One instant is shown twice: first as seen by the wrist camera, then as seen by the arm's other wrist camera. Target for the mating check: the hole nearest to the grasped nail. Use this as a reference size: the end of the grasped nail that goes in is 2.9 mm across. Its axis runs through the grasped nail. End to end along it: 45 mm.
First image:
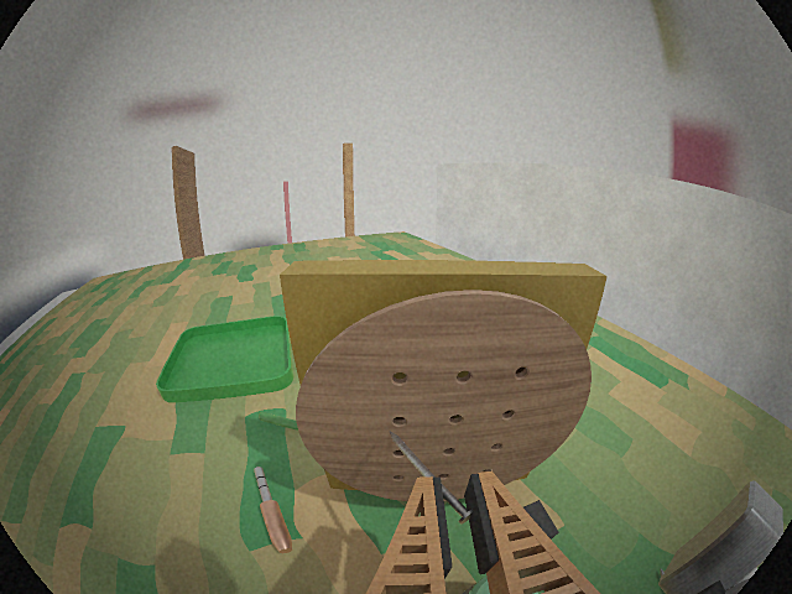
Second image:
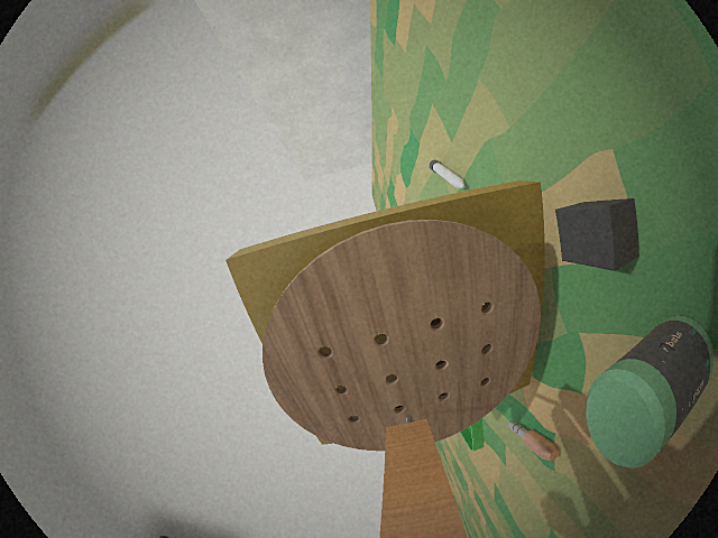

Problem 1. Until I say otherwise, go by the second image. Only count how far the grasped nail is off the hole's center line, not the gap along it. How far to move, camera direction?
4 mm toward the camera.
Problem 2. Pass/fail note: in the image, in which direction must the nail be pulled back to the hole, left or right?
Left
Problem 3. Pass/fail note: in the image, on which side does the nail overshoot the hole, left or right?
Right
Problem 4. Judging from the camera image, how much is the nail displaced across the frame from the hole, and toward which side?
3 mm toward the right
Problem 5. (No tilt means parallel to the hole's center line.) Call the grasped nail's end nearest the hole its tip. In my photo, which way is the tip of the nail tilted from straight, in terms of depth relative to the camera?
Away from the camera
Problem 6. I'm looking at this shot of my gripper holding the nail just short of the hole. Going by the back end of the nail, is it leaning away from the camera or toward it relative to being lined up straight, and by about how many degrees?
Toward the camera, 32°
